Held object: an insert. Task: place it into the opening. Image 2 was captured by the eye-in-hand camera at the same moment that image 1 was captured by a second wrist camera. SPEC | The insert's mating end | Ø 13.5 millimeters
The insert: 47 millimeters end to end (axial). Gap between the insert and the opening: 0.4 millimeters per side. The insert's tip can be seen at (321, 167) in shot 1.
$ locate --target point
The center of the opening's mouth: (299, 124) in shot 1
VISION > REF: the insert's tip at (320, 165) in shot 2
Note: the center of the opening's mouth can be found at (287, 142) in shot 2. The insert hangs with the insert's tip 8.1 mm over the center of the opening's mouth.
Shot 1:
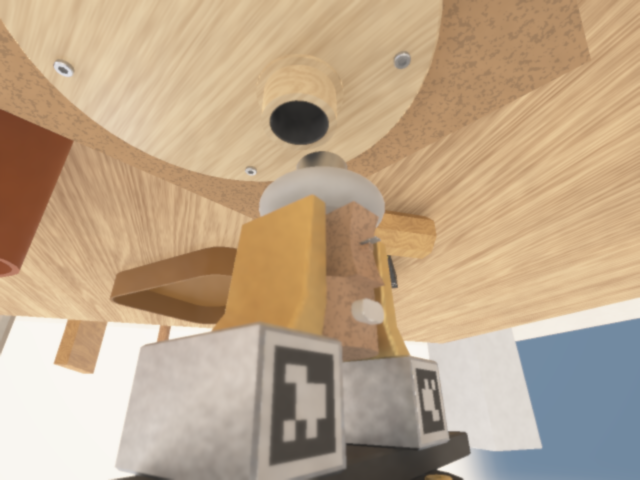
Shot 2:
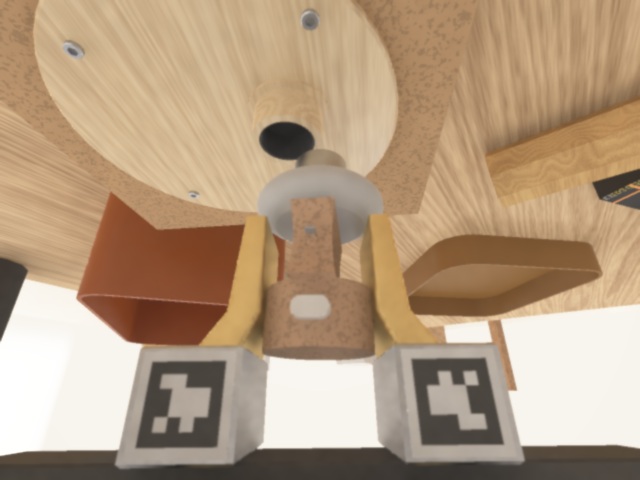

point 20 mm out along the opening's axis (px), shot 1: (297, 189)
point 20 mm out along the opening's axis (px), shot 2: (283, 205)
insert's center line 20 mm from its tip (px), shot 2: (319, 234)
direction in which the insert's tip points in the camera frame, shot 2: [0.01, -0.90, 0.43]
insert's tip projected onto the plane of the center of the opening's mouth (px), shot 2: (320, 141)
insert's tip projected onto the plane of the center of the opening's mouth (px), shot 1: (321, 143)
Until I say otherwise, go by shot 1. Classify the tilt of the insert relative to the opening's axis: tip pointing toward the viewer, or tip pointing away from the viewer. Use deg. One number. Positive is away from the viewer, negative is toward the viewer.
1
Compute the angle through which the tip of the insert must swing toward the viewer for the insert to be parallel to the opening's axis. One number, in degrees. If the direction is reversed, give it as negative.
1
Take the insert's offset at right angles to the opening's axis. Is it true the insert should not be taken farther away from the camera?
Yes
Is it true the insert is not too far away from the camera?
No
